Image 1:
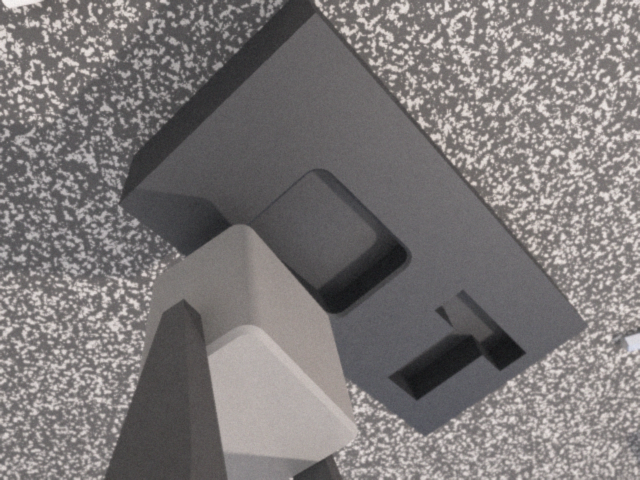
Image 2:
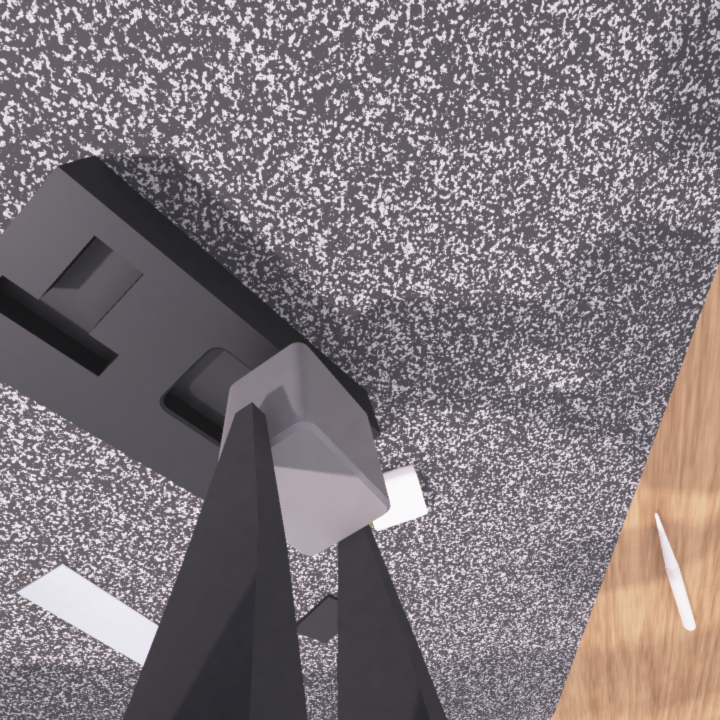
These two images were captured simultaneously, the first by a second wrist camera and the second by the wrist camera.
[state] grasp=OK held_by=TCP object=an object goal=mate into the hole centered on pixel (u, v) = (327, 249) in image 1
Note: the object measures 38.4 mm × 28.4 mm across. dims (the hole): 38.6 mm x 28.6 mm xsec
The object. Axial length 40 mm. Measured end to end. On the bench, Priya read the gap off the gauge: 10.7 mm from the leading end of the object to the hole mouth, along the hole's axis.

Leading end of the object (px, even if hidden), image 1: (244, 301)
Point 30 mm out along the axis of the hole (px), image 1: (346, 323)
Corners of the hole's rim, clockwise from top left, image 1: (234, 240), (318, 166), (414, 258), (334, 320)
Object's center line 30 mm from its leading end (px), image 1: (250, 386)
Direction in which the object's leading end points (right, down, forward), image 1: [-0.14, -0.49, 0.86]
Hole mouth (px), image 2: (234, 409)
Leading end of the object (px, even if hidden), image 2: (301, 403)
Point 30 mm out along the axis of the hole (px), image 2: (226, 468)
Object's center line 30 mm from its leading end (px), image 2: (305, 469)
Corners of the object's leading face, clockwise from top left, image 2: (230, 388), (299, 340), (366, 417), (302, 457)
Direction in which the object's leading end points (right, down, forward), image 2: [-0.14, -0.49, 0.86]
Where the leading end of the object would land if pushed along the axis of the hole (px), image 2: (299, 386)
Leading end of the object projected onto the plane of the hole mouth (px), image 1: (243, 277)
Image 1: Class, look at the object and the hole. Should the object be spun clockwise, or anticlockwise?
anticlockwise
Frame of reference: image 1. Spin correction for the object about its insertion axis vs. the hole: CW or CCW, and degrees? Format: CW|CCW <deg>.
CCW 8
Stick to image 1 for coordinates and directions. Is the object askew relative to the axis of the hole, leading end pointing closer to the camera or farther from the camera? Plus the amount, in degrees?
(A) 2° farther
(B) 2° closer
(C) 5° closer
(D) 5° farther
A
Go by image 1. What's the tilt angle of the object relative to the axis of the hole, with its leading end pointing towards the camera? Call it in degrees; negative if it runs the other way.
-2
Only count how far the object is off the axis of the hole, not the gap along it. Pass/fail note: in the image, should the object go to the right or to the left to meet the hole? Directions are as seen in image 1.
To the right
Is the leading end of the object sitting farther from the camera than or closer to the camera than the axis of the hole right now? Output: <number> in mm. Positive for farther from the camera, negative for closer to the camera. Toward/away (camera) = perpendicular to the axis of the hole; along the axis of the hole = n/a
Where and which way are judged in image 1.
4.6
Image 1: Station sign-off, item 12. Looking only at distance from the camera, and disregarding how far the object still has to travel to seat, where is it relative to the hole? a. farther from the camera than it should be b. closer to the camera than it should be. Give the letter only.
a
